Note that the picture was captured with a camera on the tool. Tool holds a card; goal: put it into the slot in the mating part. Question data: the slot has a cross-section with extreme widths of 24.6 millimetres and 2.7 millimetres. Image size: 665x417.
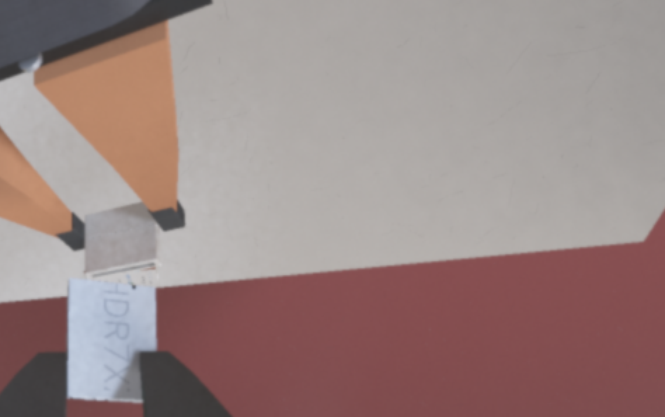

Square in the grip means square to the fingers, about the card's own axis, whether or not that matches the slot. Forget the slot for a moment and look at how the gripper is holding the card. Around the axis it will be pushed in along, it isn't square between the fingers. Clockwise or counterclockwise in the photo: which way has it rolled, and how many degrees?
clockwise, 15 degrees
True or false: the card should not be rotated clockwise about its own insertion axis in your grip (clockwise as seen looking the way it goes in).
True
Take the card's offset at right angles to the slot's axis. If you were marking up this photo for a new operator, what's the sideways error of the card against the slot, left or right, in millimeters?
Left, 3.3 mm
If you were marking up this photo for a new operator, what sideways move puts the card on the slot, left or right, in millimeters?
Right, 3.3 mm
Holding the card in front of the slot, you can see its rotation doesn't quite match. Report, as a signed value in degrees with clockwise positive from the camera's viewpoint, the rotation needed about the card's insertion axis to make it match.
-39 degrees
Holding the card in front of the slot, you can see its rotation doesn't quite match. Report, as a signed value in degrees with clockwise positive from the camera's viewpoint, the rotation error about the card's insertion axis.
+39 degrees
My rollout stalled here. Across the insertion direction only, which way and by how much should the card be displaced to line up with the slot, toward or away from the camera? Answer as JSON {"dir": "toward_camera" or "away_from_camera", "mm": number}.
{"dir": "away_from_camera", "mm": 47.8}
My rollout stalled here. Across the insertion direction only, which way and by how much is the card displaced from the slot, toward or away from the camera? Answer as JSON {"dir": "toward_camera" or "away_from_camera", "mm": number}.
{"dir": "toward_camera", "mm": 47.8}
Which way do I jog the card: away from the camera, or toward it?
away
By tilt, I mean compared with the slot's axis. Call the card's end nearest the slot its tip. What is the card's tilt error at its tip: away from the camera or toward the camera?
The tip is off by 2° toward the camera.
